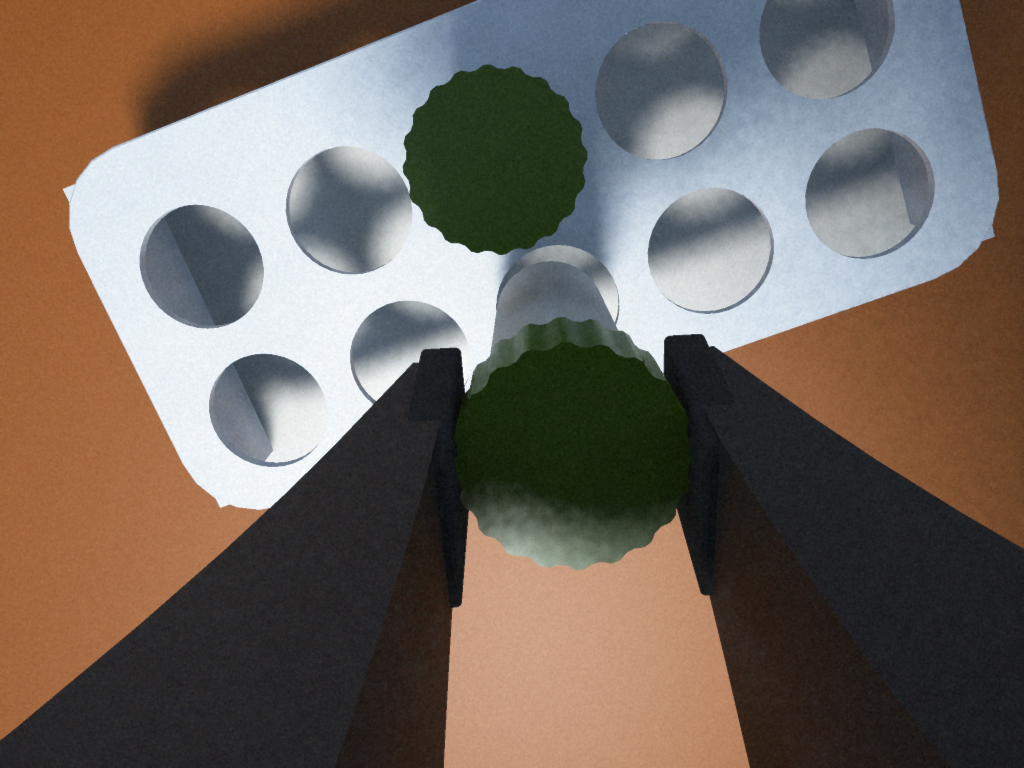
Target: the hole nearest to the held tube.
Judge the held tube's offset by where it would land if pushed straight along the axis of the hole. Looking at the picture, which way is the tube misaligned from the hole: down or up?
Down
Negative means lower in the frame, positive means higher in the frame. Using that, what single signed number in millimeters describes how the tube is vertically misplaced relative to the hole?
-1 mm
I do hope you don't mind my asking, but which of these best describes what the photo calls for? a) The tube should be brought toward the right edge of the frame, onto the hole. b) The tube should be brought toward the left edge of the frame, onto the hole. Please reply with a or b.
a
